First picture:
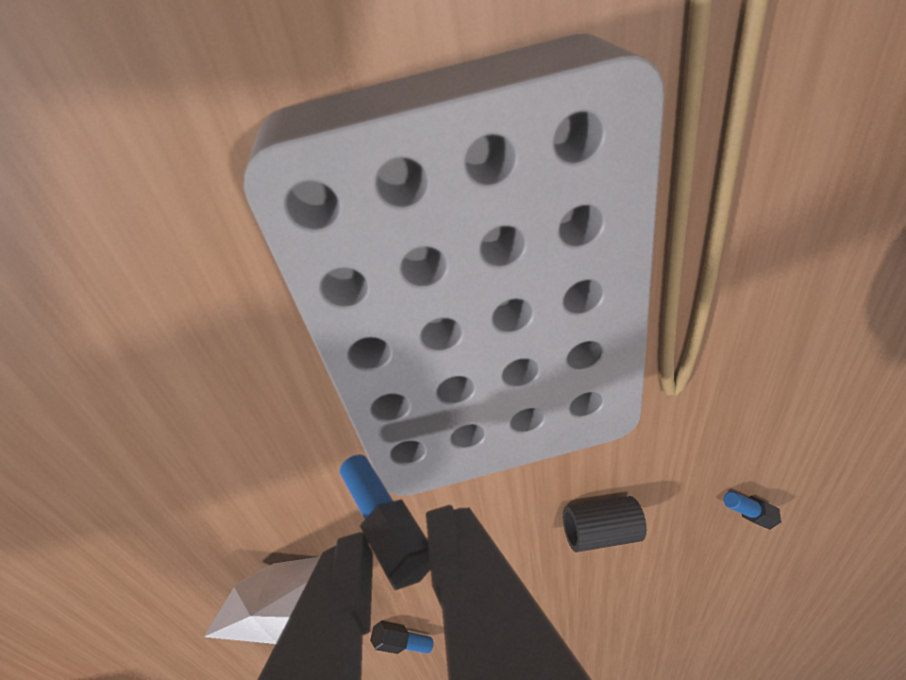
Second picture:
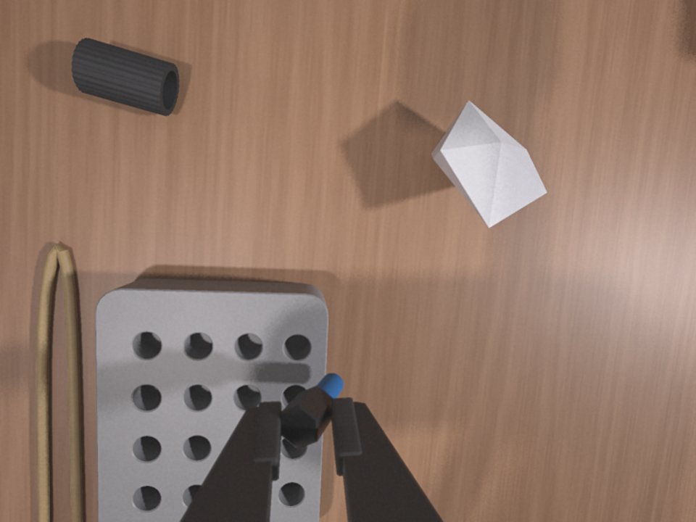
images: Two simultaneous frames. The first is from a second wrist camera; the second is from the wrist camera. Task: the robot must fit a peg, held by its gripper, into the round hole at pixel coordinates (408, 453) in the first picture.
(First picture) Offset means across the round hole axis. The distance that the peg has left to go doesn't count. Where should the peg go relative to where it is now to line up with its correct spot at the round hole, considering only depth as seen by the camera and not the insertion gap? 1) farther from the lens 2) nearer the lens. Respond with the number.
1
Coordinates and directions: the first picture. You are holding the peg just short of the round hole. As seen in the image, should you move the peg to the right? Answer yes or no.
Yes
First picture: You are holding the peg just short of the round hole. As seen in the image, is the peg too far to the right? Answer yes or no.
No
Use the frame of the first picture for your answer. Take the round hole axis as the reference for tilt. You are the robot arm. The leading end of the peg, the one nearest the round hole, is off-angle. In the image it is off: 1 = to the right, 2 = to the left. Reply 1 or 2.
2
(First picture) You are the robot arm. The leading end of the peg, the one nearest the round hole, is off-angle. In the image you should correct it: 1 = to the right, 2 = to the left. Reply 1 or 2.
1
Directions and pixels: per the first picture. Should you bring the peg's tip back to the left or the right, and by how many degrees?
The right, 21°
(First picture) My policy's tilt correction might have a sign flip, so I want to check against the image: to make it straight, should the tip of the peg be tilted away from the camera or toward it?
The tip should be tilted toward the camera.
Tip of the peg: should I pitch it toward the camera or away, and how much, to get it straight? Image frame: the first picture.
Toward, 3°
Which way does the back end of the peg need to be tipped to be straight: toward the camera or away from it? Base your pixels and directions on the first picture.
The back end needs to be tipped away from the camera.
